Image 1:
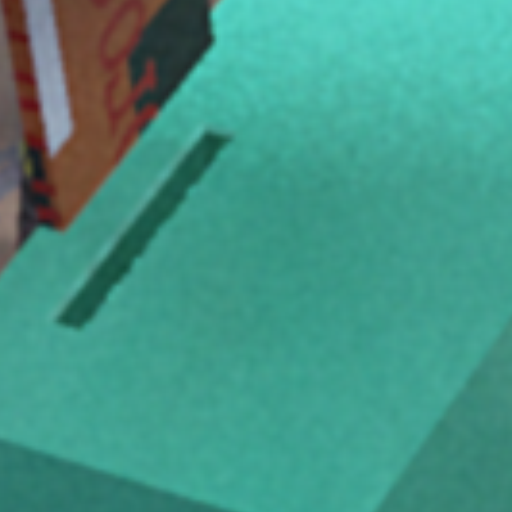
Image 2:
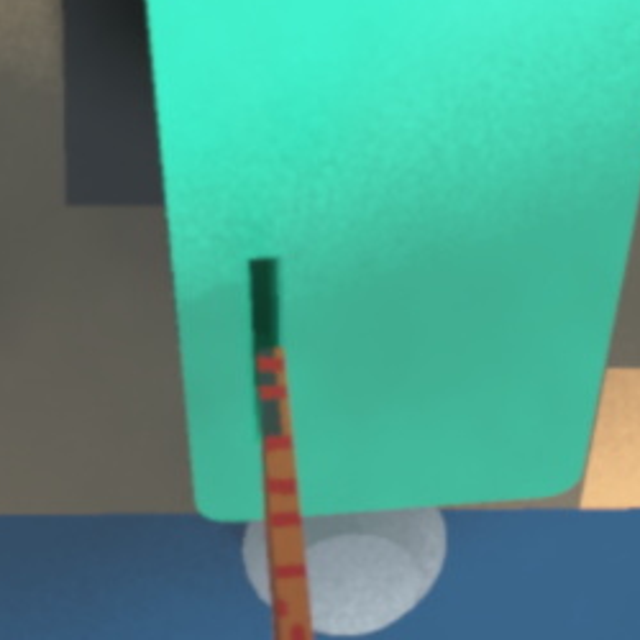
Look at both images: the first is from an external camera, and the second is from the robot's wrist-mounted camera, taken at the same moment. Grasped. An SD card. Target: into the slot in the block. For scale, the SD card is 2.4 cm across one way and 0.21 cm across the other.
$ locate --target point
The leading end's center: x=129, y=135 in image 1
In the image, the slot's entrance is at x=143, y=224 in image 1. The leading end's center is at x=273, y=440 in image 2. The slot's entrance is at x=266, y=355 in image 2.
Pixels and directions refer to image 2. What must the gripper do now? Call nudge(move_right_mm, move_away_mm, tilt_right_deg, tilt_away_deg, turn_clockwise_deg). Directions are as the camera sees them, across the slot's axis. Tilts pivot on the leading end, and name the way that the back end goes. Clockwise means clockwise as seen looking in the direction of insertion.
nudge(0.1, 0.1, 0, 0, 0)
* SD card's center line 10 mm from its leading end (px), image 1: x=114, y=34
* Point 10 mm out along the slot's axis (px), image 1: x=128, y=126
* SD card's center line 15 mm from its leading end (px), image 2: x=288, y=610
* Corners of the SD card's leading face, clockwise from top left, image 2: x=256, y=347, x=283, y=345, x=287, y=521, x=264, y=523
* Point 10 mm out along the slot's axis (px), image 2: x=275, y=450
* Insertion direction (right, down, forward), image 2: [-0.07, -0.59, 0.81]
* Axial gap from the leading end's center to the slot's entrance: 9.0 mm
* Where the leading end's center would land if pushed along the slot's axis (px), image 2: x=265, y=354
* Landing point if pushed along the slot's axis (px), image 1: x=142, y=223
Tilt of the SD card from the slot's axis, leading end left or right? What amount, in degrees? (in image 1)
Right, 0.2°
